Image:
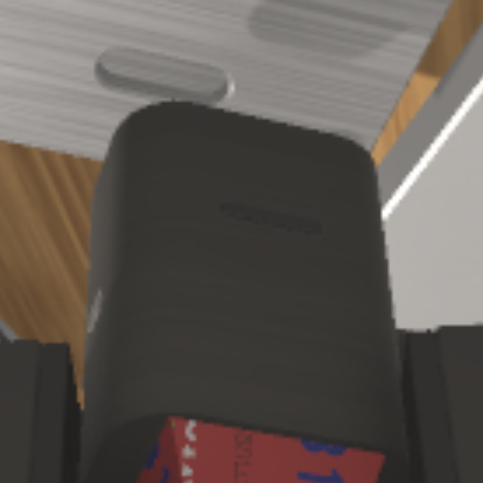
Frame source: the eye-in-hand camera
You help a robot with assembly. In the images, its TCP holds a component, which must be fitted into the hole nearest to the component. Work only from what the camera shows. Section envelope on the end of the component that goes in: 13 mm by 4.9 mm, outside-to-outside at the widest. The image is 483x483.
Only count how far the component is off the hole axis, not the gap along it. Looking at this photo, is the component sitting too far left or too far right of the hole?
It's sitting too far right.
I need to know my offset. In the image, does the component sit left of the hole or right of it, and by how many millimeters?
Right of it, 6.4 mm
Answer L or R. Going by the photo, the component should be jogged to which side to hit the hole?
L
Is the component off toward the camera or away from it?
away
